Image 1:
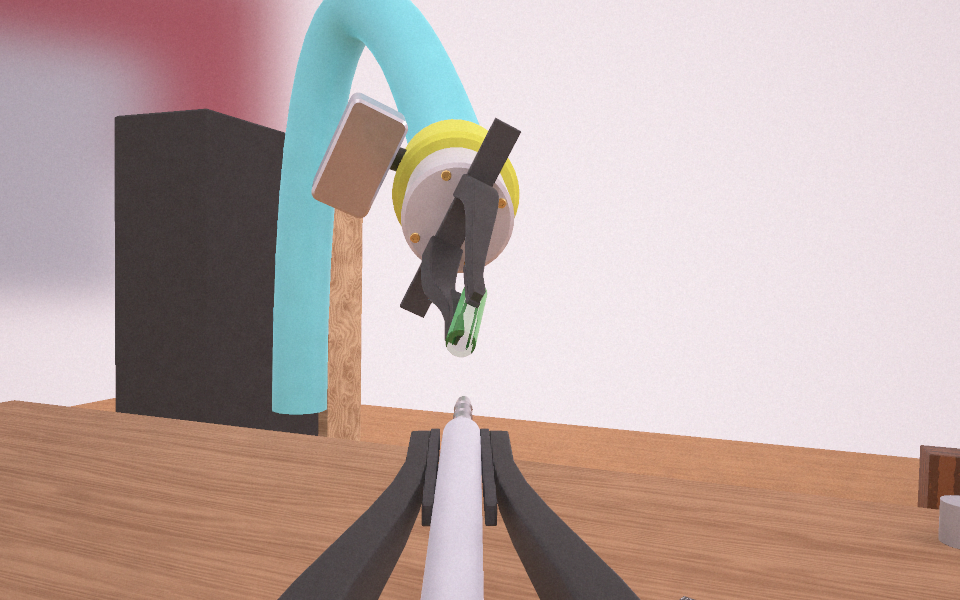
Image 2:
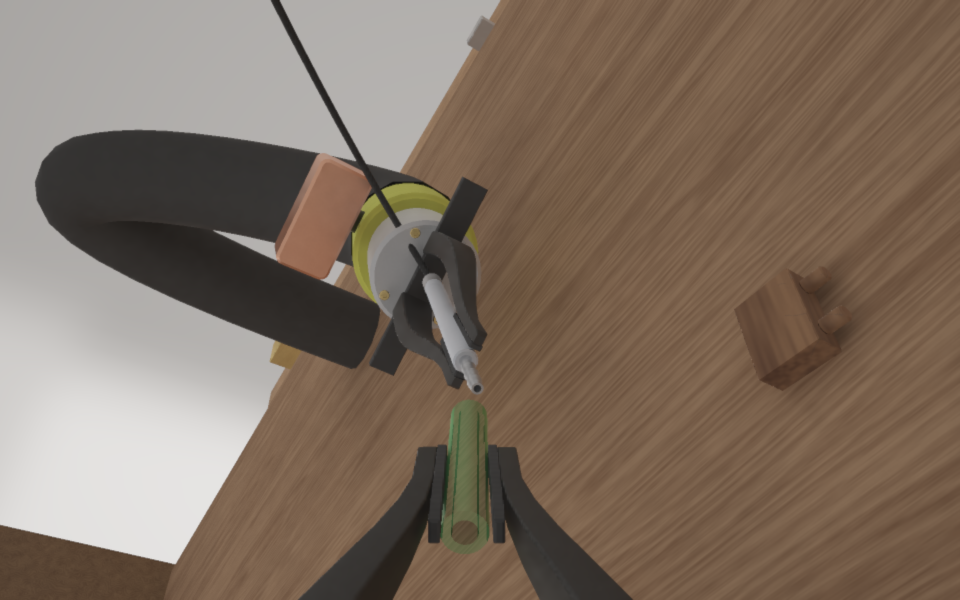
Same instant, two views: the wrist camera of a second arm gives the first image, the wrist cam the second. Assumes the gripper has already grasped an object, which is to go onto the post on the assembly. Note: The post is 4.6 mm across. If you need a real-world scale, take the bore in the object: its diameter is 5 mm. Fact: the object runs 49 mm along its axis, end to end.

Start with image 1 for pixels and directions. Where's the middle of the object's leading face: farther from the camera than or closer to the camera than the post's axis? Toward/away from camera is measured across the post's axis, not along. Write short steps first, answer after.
Image 1: leading end at (460, 343), post at (463, 402)
Image 2: leading end at (469, 415), post at (477, 388)
Let g be the gap along the axis, d the offset away from image 1's camera, and s the offset to the right in image 1
s ≈ -2.0 mm
In image 1 it looks 16.8 mm out along the axis: 0.3 g - 0.95 d - 0.02 s = 16.8
In image 2 it looks 5.3 mm out along the axis: 0.41 g + 0.65 d + 0.64 s = 5.3
Solving: g = 29.3 mm, d = -8.4 mm
Final answer: closer
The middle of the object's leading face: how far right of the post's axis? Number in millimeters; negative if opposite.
-2.0
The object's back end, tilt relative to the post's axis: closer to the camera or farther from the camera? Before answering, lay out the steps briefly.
Leading end at (460, 343)
30 mm back along its center line: (470, 310)
If it were straight, that would be at (462, 323)
The difference has a component of 13.6 px closer to the camera
At about 2.99 px/mm, that's 13.6 / 2.99 = 4.5 mm
Its back end leans asin(4.5 / 30) = 9° that way, so its leading end points farther from the camera
Final answer: closer
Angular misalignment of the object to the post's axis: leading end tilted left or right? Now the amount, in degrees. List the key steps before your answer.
Leading end at (460, 343)
30 mm back along its center line: (470, 310)
If it were straight, that would be at (462, 323)
The difference has a component of 6.4 px right
At about 3.04 px/mm, that's 6.4 / 3.04 = 2.1 mm
Its back end leans asin(2.1 / 30) = 4° that way, so its leading end points left
Final answer: left, 4°
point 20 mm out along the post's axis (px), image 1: (464, 380)
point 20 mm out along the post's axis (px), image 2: (489, 417)
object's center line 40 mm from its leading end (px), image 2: (465, 505)
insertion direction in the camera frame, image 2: [-0.17, -0.26, 0.95]
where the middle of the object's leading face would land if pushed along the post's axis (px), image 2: (453, 373)
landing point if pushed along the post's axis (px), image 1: (457, 369)
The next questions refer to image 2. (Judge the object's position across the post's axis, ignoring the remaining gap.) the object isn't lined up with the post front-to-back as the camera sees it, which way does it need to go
back, away from the camera
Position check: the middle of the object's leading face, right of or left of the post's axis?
left
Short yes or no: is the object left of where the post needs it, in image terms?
Yes
